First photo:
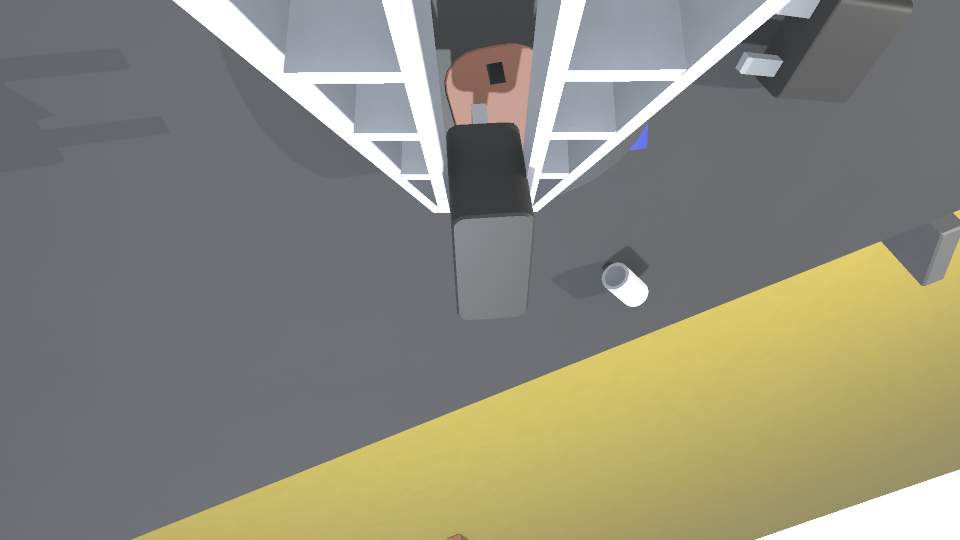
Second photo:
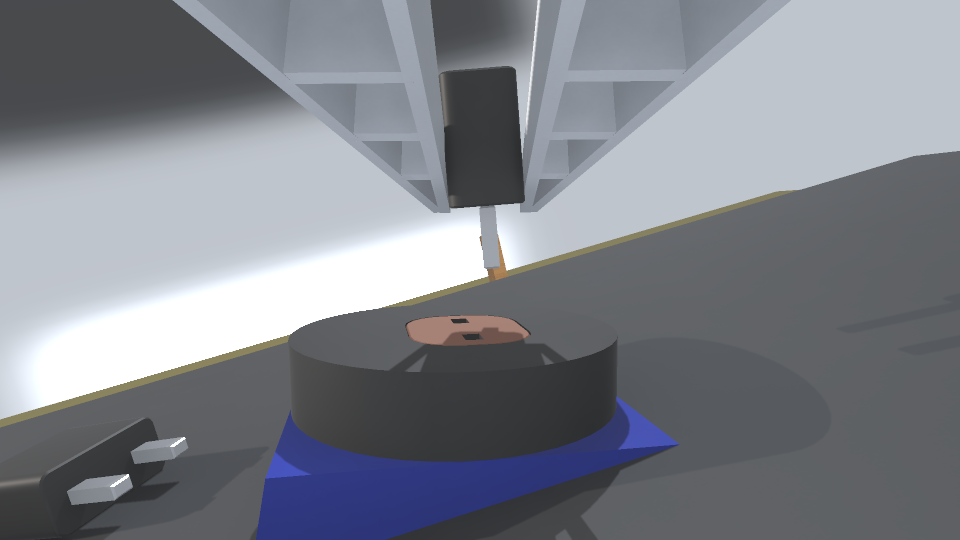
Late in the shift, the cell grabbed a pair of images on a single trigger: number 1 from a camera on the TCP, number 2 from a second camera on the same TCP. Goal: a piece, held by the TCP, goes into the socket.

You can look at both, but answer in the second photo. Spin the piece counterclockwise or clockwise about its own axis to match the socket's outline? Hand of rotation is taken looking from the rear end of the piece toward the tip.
counterclockwise
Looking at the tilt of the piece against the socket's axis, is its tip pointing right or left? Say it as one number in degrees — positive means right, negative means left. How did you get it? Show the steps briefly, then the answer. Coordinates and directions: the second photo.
Tip at [491, 263]
30 mm back along its center line: [482, 151]
If it were straight, that would be at [490, 150]
The difference has a component of 8.1 px left
At about 3.77 px/mm, that's 8.1 / 3.77 = 2.1 mm
Its rear end leans asin(2.1 / 30) = 4° that way, so its tip points right
=> 4
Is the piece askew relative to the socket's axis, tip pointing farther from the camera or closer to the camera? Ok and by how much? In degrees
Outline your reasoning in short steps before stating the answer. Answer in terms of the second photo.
If it were straight, the piece would be seen about 84° from end-on
It's seen about 84° from end-on
Its rear end leans 84 - 84 = 0°
=> 0°
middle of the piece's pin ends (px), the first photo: [479, 143]
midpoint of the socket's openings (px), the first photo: [502, 104]
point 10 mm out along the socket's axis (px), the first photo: [503, 125]
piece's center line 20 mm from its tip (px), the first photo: [484, 192]
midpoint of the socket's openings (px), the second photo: [465, 328]
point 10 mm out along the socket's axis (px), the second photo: [465, 292]
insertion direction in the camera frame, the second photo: [0.01, 0.99, 0.11]
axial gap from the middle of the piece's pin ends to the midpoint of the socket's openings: 17.7 mm
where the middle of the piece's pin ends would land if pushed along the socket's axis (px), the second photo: [491, 327]
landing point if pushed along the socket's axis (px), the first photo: [479, 105]
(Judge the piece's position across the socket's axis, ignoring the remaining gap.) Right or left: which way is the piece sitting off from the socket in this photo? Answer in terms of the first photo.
left
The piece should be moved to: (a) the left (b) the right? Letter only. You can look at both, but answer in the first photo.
b
